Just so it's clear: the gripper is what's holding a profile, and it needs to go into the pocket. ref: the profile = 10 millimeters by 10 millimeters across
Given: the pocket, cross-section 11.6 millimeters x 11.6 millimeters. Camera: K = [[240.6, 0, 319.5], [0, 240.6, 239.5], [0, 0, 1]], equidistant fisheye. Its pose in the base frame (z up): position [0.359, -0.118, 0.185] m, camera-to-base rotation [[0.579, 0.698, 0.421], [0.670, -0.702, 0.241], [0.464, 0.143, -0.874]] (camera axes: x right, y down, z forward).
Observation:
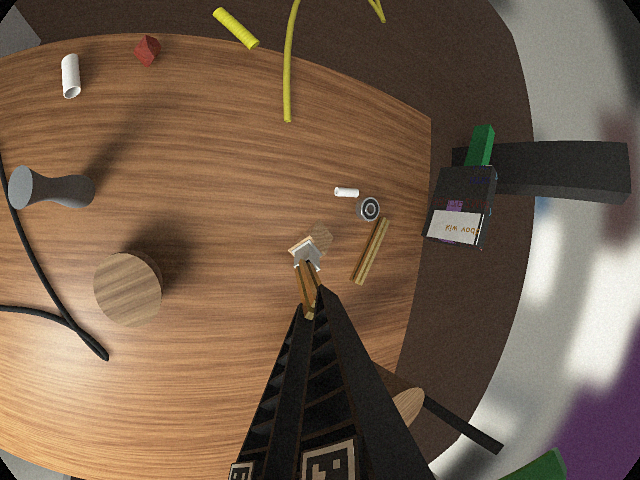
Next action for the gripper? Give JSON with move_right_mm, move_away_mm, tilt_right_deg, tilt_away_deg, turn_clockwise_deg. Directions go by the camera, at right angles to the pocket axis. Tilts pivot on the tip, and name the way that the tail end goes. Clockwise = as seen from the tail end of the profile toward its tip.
{"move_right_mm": 2.5, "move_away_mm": 4.1, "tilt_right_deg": -6, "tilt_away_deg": 18, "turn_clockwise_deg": 25}
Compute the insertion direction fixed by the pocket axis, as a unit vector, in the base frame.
[0.00, 0.52, -0.85]
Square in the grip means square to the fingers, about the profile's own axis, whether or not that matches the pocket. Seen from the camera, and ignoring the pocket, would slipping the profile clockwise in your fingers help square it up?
Yes
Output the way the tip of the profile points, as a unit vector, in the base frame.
[0.18, 0.26, -0.95]
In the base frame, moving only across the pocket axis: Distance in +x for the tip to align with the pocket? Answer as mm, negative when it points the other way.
4.8
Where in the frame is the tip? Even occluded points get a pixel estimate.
[303, 266]
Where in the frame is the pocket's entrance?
[306, 268]
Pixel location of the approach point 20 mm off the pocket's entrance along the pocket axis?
[307, 285]
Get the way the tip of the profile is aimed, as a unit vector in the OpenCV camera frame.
[-0.16, -0.19, 0.97]
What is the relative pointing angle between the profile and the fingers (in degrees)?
16.2
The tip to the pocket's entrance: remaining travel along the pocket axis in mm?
4.0 mm
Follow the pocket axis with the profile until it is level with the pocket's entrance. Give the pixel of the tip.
[303, 263]
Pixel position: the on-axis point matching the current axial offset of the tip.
[307, 271]
